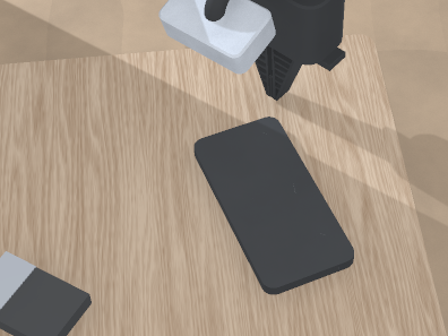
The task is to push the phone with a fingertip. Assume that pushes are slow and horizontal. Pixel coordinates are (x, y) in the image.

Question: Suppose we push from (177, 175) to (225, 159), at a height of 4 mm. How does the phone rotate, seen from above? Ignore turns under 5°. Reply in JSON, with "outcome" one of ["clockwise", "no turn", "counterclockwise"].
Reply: {"outcome": "clockwise"}
